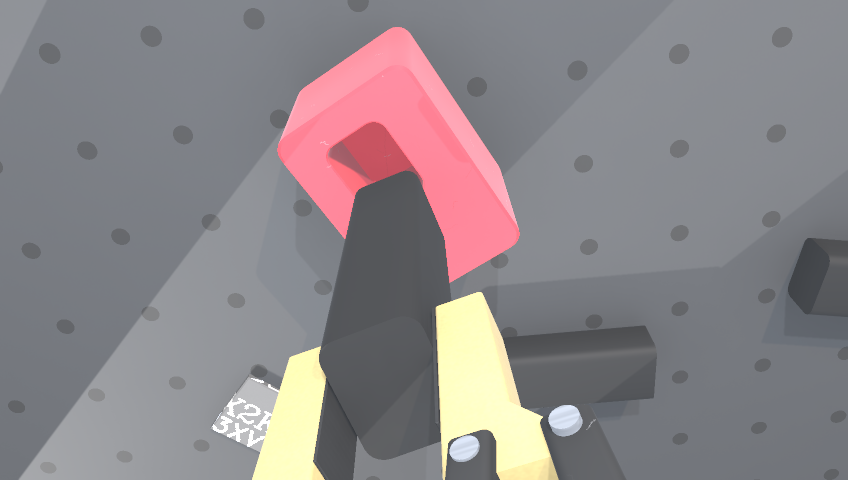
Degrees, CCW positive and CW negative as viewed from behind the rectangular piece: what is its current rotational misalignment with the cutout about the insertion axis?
-11°

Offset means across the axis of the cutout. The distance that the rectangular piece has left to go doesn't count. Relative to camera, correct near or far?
Near

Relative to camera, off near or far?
Far

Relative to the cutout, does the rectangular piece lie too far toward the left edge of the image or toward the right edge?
It lies too far toward the right edge.

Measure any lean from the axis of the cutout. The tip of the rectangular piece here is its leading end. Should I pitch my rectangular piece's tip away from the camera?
No.
